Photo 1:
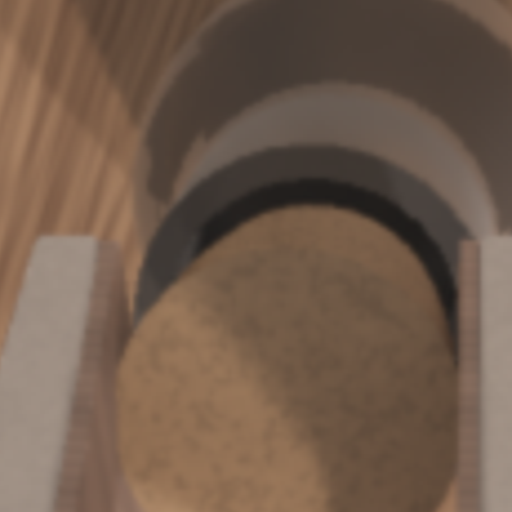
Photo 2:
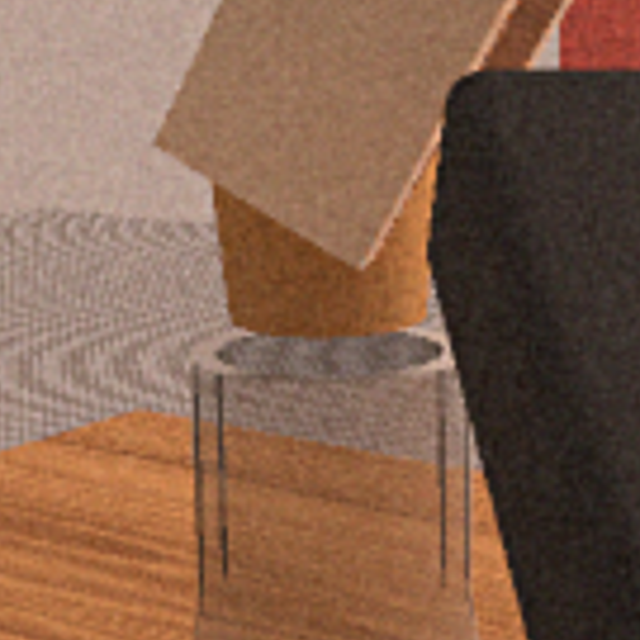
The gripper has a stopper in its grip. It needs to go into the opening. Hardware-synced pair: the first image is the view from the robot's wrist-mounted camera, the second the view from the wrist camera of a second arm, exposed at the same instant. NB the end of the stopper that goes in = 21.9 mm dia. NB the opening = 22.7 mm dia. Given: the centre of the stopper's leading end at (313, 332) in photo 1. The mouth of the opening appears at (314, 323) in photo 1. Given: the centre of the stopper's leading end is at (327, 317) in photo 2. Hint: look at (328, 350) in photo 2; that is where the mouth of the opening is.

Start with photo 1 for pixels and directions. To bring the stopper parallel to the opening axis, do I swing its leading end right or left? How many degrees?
right, 0.1 deg
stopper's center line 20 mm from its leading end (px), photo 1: (293, 404)
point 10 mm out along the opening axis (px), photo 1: (304, 356)
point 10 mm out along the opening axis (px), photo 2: (326, 252)
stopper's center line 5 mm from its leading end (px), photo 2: (326, 268)
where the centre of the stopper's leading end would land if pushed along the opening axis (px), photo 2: (328, 350)
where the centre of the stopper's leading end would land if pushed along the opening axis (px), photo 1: (316, 322)
